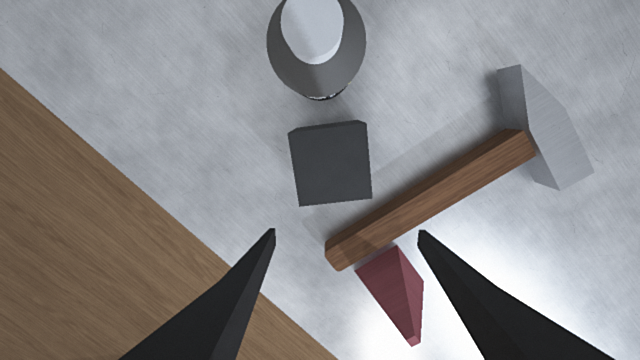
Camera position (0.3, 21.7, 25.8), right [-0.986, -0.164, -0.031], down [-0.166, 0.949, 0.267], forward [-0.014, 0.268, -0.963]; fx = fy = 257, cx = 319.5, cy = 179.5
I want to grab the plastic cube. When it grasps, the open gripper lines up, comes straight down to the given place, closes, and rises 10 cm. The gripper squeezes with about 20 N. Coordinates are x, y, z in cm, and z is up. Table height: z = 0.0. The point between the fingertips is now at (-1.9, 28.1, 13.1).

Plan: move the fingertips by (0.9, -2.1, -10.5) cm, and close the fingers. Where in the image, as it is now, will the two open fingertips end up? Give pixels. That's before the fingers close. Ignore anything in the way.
(291, 159) and (375, 159)

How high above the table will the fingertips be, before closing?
2.6 cm

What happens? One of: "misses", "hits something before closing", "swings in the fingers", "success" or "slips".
success

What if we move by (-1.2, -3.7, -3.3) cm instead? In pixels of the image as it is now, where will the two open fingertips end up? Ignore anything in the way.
(311, 162) and (434, 163)

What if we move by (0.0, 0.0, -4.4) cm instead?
(287, 206) and (396, 207)

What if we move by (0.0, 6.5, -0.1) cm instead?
(263, 329) and (388, 331)

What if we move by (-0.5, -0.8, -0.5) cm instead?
(288, 219) and (427, 220)
